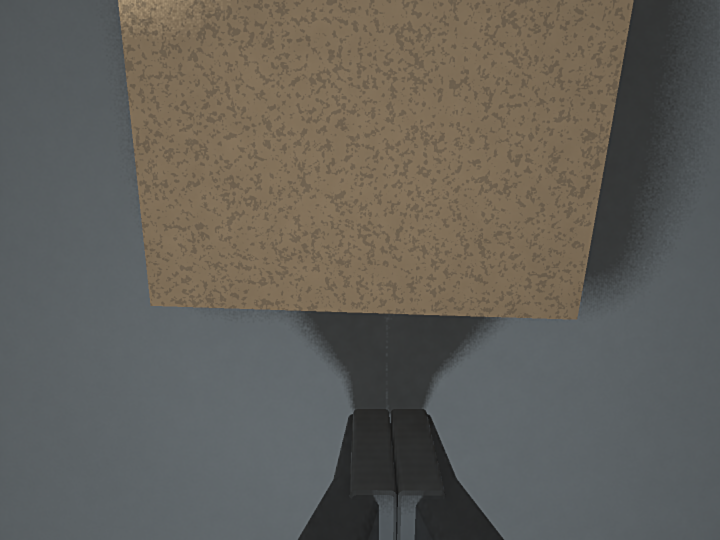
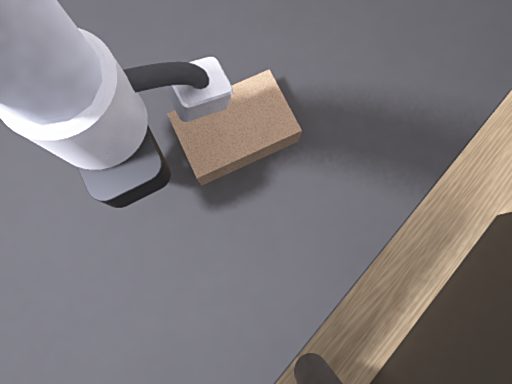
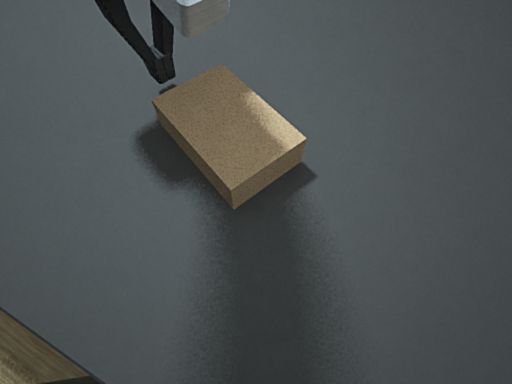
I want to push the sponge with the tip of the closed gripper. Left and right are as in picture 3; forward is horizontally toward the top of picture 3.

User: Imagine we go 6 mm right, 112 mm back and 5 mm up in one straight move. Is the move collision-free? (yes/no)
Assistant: no
